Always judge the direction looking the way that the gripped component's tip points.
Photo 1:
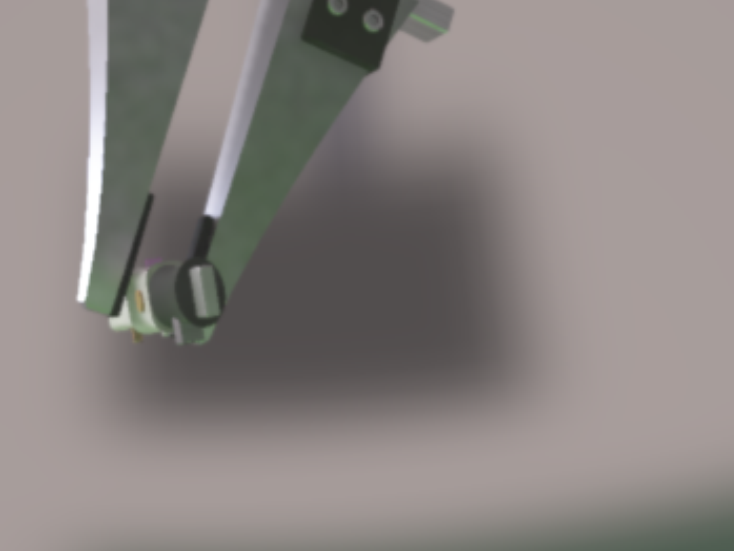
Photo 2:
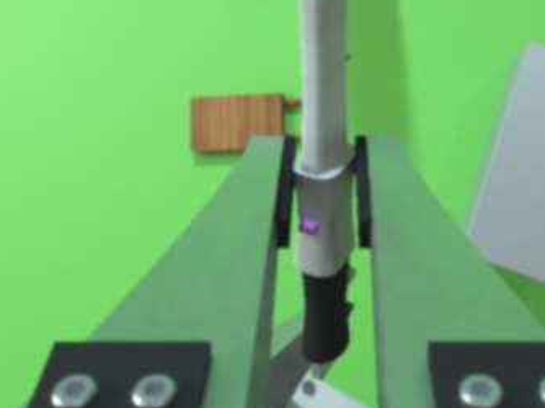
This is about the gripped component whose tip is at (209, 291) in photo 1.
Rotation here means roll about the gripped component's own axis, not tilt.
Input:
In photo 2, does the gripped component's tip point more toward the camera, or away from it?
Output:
Away
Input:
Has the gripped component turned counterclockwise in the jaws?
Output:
No
